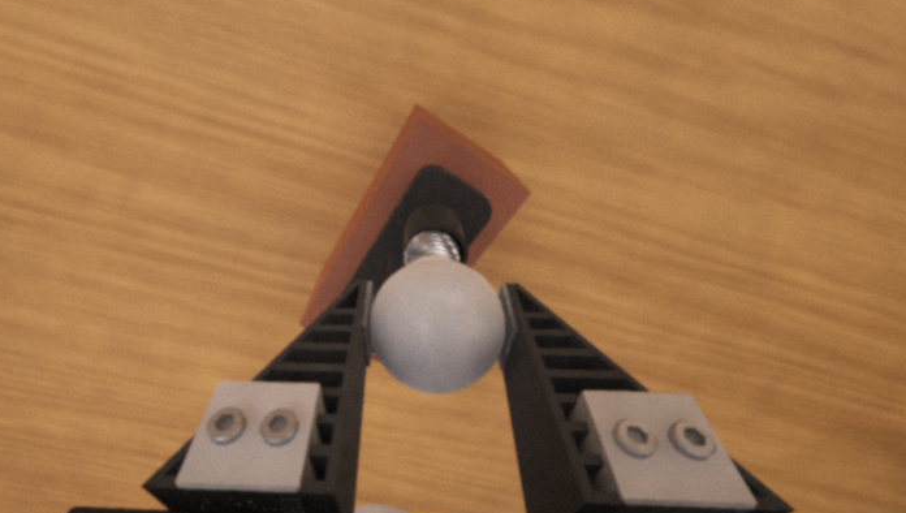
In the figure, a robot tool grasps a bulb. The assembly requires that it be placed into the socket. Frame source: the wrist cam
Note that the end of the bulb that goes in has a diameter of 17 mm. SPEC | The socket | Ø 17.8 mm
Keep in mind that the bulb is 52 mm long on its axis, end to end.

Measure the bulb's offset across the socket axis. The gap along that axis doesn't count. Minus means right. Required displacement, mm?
-1.5 mm
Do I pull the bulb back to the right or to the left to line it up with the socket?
right
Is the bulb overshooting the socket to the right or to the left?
left
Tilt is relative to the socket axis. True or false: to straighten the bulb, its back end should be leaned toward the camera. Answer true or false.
true
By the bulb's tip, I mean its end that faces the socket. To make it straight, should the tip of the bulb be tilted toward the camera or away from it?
The tip should be tilted 2° away from the camera.
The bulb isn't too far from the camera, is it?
No, it isn't.
